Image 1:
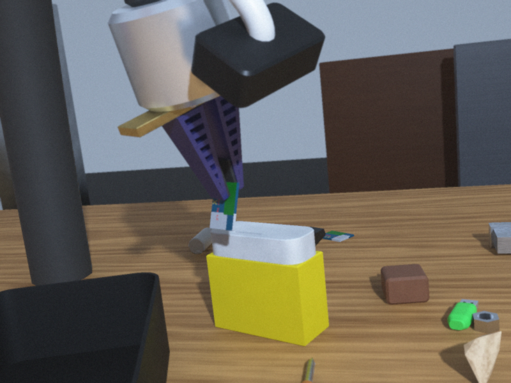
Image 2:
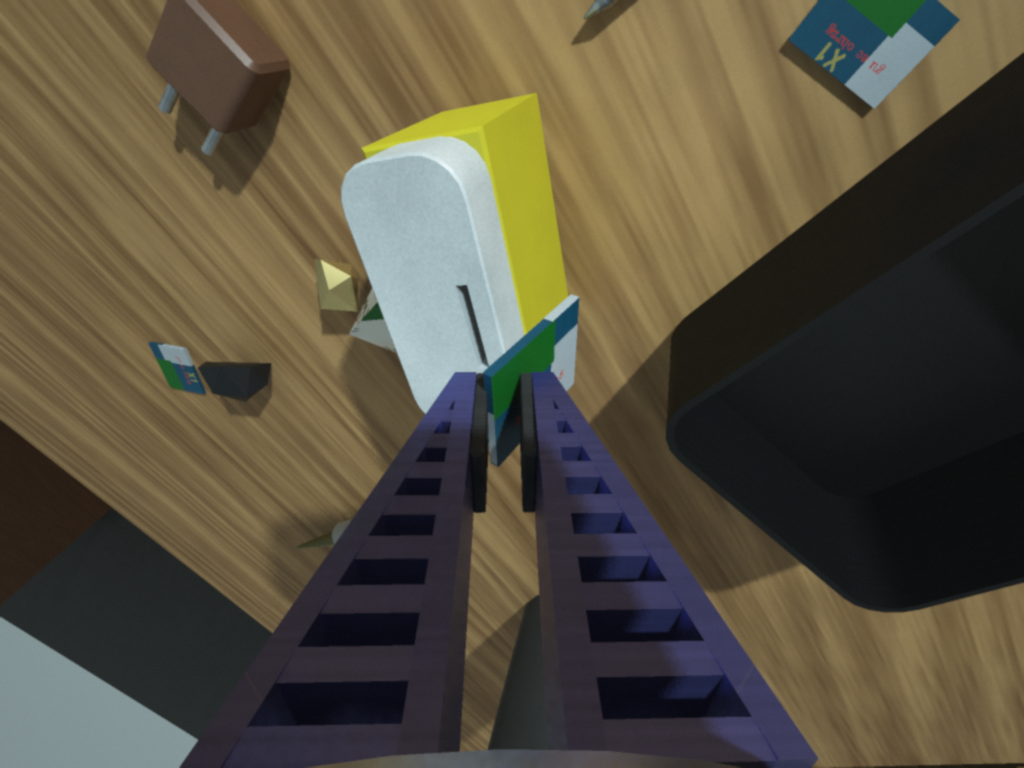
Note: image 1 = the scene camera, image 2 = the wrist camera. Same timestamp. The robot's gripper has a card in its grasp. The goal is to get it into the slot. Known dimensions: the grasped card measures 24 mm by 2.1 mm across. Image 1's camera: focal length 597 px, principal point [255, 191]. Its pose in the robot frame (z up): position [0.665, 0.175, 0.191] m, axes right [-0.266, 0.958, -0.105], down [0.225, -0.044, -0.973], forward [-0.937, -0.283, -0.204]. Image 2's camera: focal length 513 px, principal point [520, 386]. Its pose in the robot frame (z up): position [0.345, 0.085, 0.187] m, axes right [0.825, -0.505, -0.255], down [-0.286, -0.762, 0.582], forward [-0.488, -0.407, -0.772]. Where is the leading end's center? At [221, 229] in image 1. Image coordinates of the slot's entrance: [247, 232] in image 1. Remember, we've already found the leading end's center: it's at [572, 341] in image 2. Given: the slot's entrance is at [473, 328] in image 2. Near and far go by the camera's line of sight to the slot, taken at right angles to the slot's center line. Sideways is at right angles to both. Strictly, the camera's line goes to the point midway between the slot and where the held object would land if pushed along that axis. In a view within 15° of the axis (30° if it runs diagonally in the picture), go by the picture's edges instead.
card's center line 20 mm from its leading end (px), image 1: [224, 200]
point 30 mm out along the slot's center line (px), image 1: [242, 192]
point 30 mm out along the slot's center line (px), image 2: [429, 396]
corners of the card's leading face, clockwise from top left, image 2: [571, 293], [579, 296], [574, 383], [566, 380]
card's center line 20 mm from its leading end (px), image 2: [525, 389]
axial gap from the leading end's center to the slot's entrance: 11 mm
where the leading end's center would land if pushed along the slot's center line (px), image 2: [580, 318]
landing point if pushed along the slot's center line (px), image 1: [223, 245]

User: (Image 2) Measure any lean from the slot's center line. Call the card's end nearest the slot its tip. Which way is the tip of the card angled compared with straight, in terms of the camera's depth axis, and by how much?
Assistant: Toward the camera, 11°

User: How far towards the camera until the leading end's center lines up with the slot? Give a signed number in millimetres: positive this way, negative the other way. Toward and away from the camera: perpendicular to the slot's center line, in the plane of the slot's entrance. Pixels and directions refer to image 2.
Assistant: -18

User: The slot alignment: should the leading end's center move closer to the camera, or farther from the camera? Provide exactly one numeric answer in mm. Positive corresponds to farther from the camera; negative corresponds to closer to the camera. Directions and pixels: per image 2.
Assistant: 18

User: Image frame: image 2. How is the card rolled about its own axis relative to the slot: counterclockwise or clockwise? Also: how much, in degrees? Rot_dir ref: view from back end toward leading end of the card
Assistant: 12 deg clockwise

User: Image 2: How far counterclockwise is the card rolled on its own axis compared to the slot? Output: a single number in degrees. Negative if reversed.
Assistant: -12

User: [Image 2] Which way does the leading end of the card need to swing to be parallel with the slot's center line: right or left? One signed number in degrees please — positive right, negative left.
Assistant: -16
